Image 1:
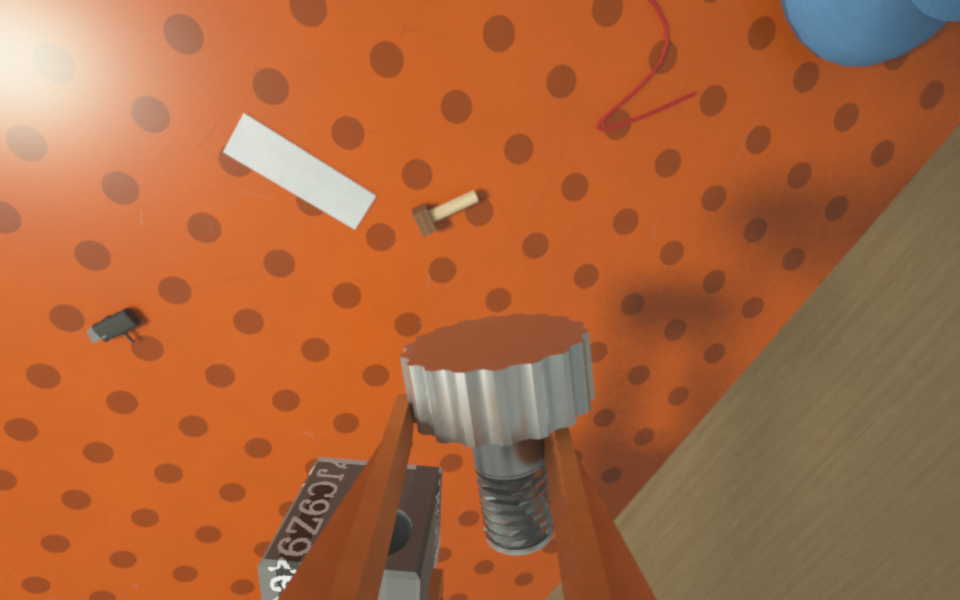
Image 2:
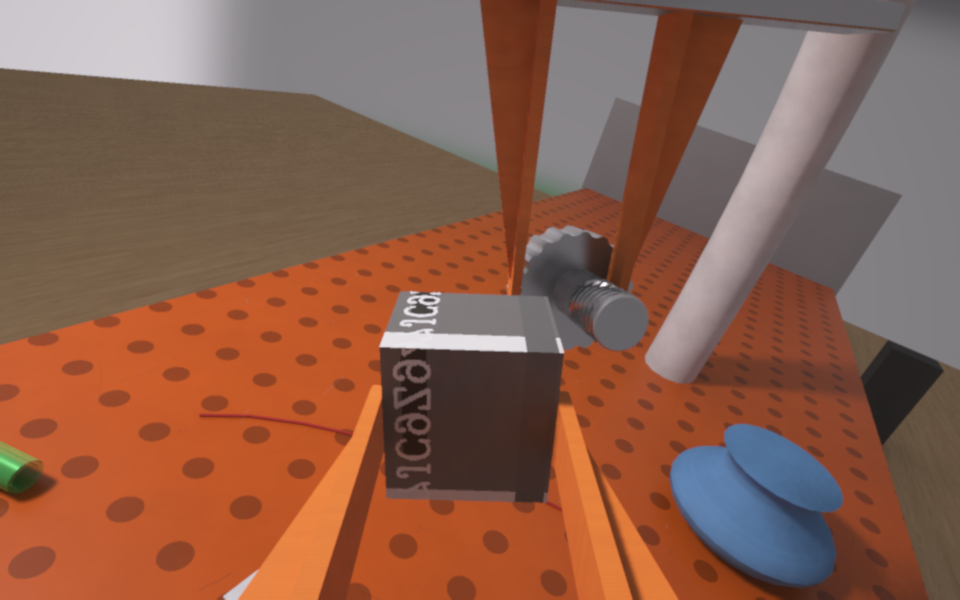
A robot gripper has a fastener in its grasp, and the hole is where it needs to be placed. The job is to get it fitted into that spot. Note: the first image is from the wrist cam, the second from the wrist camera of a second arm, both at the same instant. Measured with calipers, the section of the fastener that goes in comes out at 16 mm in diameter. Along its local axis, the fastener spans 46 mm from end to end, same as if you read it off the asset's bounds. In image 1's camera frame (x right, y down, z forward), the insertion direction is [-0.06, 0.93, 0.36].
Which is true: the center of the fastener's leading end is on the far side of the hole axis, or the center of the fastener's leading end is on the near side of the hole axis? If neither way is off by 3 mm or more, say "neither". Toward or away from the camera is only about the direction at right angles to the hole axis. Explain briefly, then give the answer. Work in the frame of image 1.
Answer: Image 1: tip at x=519, y=532, hole at x=377, y=530
Image 2: tip at x=622, y=324, hole at x=495, y=336
Let g be the gap along the axis, d the offset away from image 1's camera, and s the offset to the right in image 1
s ≈ 32.6 mm
In image 1 it looks -3.6 mm out along the axis: 0.72 g + 0.68 d - 0.12 s = -3.6
In image 2 it looks 1.6 mm out along the axis: 0.45 g - 0.88 d - 0.16 s = 1.6
Solving: g = 5.2 mm, d = -5.1 mm
So: near side
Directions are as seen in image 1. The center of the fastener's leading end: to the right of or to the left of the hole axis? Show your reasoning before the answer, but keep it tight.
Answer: Tip at x=519, y=532, hole at x=377, y=530
Gap along the axis ≈ 5.1 mm
Pushed straight in, it lands at x=518, y=550
Its miss has a component of 141.2 px right
Scale that way ≈ 4.34 px/mm
Offset = 141.2 / 4.34 = 32.5 mm
So: right
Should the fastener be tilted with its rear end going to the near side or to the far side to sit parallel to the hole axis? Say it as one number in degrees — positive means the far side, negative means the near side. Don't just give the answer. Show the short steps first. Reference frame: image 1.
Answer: If it were straight, the fastener would be seen about 46° from end-on
It's seen about 54° from end-on
Its rear end leans 54 - 46 = 8° to the far side, so its tip points to the near side
So: -8
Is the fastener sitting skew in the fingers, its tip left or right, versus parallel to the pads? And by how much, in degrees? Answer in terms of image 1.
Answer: right, 10°
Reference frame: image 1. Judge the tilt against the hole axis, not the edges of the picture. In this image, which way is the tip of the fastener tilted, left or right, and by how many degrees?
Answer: Right, 11 degrees
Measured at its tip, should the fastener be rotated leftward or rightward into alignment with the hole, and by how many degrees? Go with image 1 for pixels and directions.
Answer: Leftward, 11°
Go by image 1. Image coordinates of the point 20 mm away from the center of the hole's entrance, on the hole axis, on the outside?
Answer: x=376, y=459
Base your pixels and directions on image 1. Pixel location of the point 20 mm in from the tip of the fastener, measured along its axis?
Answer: x=508, y=452
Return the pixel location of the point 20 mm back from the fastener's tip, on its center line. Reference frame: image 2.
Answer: x=591, y=303
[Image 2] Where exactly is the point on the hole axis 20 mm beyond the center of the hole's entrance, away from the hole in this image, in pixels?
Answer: x=493, y=304
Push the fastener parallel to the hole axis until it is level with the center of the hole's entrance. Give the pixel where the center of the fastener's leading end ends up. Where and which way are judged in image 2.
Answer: x=627, y=333
